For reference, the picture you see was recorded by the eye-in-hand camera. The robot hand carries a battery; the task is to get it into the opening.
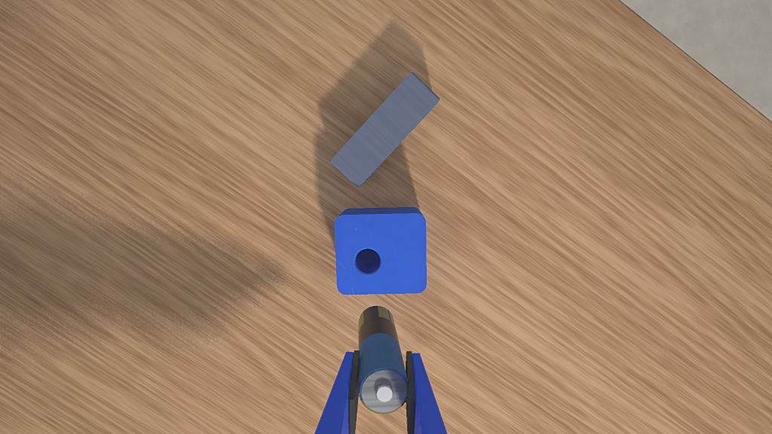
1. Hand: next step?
Tilt the battery's tail end 4° to the left, pivoting on its tip. Move the battery 7.6 mm to the left and 4.4 mm toward the top of the picture. Then guide it straight in.
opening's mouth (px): [367, 261]
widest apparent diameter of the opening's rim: 25 px
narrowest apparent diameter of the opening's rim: 25 px
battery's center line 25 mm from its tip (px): [379, 350]
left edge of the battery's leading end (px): [358, 322]
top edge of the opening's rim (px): [367, 248]
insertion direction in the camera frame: [0.01, -0.13, 0.99]
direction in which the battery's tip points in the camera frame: [-0.07, -0.14, 0.99]
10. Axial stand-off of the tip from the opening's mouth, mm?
Can't tell exactly when looking along the axis: roughly 82 to 108 mm. A look from the side would help.
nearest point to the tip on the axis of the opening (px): [357, 311]
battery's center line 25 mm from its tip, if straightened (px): [374, 350]
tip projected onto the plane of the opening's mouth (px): [380, 268]
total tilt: 4°
